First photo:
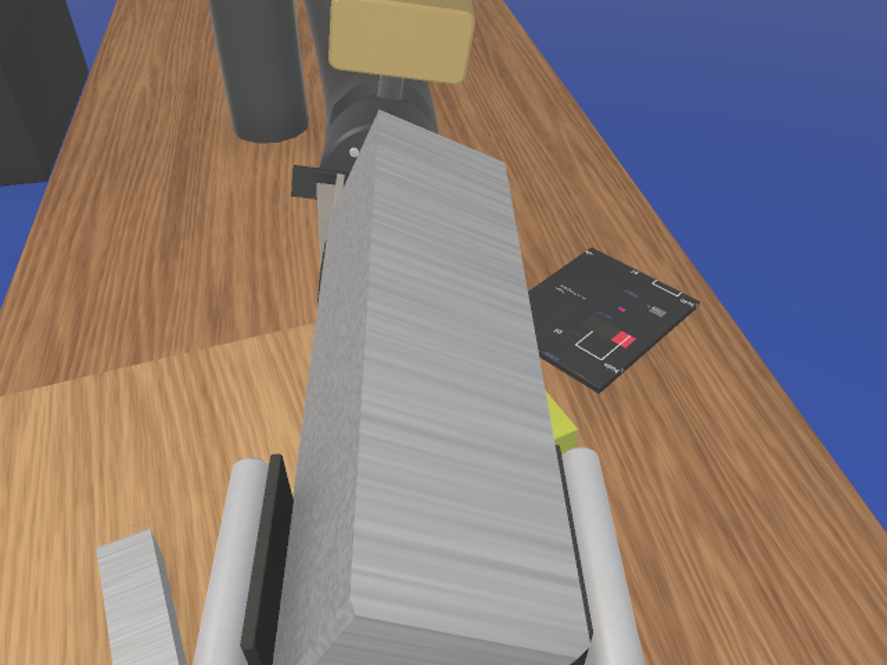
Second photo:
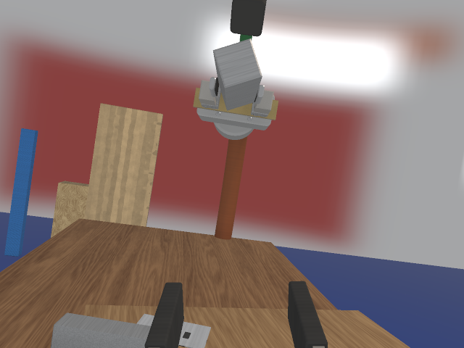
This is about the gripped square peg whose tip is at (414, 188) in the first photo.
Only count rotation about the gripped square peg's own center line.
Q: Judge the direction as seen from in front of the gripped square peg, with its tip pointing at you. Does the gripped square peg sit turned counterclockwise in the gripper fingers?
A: yes

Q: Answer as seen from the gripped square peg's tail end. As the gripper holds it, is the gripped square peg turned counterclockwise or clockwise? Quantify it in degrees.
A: 26° clockwise

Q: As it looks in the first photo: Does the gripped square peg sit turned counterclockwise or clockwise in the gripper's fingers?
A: clockwise

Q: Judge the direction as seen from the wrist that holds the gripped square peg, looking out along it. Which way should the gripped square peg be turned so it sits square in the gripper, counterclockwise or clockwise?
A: counterclockwise
